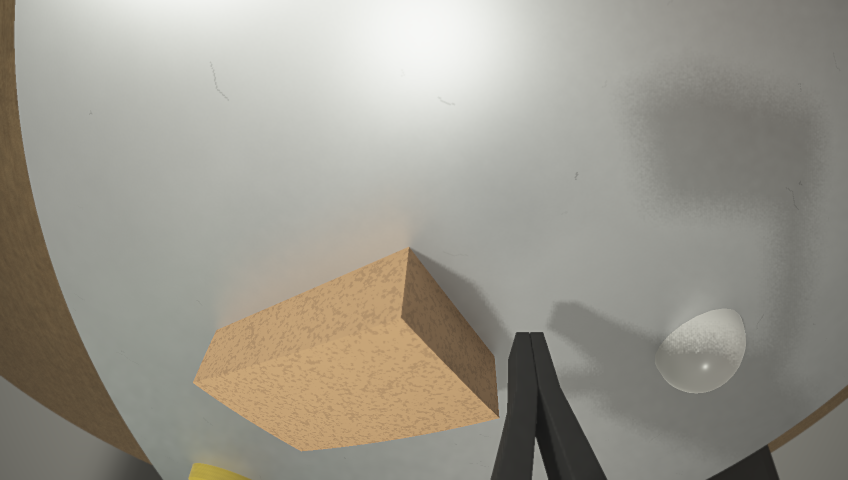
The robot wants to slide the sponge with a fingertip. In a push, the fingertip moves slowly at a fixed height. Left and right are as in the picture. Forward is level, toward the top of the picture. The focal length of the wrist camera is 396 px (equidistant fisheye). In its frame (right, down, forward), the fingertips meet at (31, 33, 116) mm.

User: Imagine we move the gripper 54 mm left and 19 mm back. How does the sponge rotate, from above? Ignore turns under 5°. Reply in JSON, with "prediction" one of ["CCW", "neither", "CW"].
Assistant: {"prediction": "CCW"}

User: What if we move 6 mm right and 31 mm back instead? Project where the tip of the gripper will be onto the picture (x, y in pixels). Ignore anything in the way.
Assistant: (524, 395)

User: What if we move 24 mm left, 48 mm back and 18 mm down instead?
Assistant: (442, 378)

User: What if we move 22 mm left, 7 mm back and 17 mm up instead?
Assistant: (453, 406)

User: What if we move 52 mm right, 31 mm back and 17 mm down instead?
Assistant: (624, 353)
